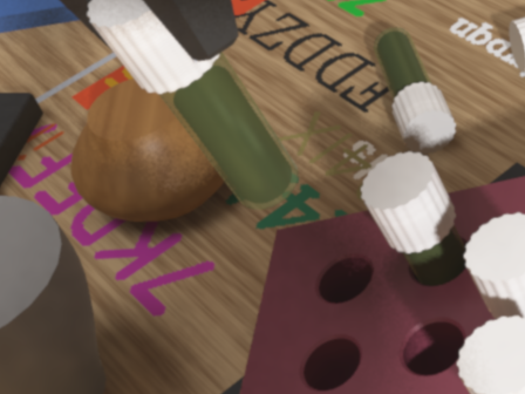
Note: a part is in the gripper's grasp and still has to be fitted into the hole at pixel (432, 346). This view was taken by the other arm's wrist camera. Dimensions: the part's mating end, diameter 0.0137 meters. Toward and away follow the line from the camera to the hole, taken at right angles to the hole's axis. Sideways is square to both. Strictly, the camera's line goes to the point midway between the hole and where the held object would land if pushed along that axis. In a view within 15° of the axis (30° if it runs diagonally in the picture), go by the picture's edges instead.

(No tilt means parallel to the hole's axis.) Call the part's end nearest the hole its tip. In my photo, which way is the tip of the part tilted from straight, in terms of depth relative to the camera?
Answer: Away from the camera
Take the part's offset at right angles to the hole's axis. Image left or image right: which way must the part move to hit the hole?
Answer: Image right
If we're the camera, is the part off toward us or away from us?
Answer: away from us
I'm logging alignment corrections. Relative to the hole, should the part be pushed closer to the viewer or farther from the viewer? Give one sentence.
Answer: It should be pushed closer to the viewer.
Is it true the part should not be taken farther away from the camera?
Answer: Yes
